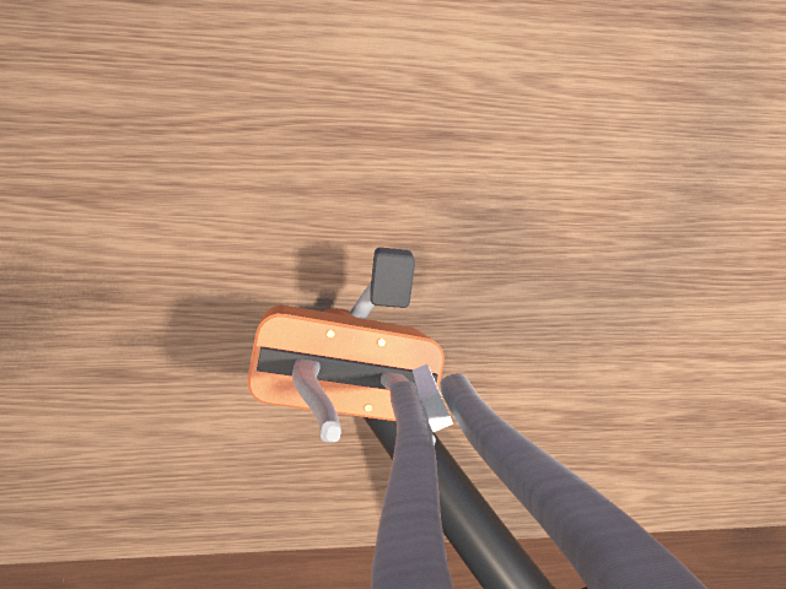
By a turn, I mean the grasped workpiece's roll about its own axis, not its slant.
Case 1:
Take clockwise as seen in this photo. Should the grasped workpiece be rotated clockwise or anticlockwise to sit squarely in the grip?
clockwise
